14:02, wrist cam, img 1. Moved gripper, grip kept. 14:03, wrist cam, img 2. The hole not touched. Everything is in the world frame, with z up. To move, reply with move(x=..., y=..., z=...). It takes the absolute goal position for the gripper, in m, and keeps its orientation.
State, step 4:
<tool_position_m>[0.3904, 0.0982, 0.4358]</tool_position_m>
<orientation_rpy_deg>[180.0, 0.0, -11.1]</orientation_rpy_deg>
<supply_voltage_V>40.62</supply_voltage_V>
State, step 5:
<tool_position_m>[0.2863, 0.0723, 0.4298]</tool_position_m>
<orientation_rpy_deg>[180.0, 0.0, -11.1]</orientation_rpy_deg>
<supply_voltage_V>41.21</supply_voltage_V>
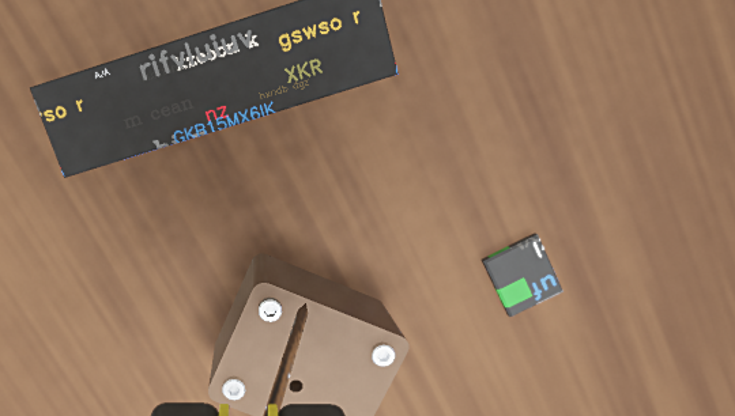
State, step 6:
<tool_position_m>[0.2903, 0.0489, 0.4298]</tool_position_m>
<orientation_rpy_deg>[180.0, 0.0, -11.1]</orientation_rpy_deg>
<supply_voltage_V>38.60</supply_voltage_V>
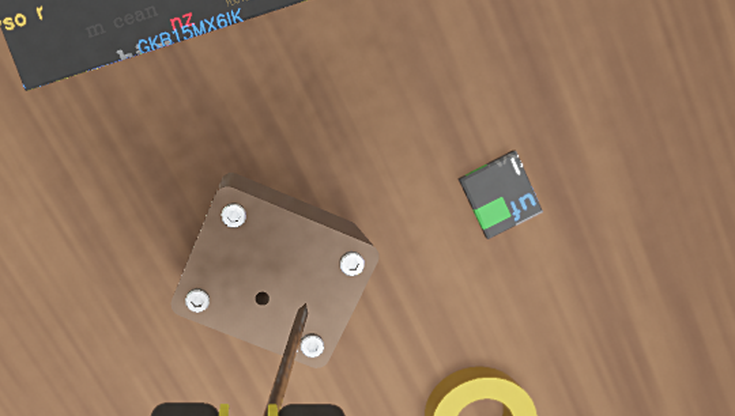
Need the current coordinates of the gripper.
[0.2903, 0.0489, 0.4298]
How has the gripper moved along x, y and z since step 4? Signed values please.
[-0.1001, -0.0493, -0.0060]
